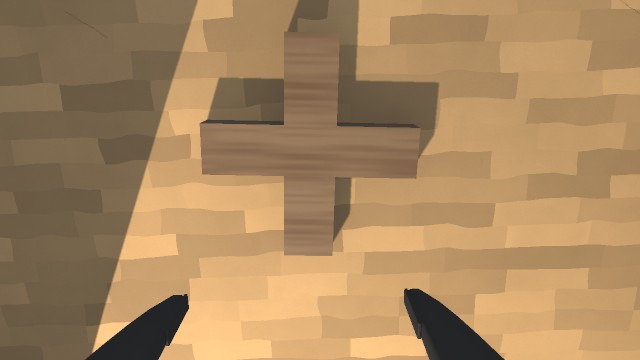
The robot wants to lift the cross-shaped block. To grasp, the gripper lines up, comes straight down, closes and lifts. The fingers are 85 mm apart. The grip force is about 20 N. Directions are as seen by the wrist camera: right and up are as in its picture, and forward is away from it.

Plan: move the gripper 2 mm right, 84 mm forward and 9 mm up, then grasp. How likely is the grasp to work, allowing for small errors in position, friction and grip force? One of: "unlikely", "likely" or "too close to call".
too close to call

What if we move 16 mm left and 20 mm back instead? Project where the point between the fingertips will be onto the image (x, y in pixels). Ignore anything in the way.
(245, 314)

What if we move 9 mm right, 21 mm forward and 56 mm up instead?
(319, 158)

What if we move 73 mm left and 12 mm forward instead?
(123, 290)

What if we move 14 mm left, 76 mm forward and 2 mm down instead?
(278, 264)

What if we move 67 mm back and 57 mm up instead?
(280, 137)

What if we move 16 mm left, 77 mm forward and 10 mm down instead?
(275, 279)

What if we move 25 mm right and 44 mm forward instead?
(350, 273)
